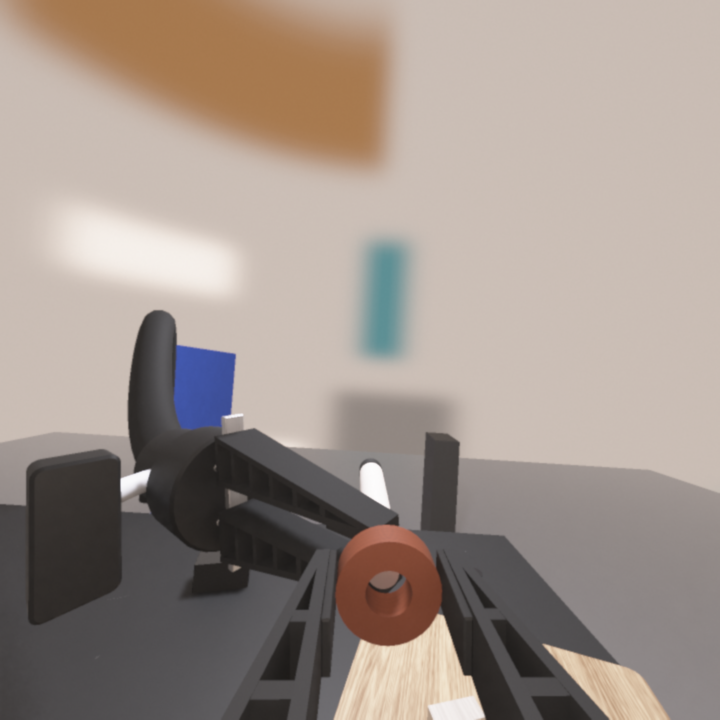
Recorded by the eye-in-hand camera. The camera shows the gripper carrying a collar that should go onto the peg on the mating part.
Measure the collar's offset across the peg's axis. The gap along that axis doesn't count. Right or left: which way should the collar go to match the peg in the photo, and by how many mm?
Left, 1 mm

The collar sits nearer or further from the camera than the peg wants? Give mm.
Nearer, 1 mm.

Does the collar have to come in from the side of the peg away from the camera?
No

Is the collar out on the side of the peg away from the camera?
No
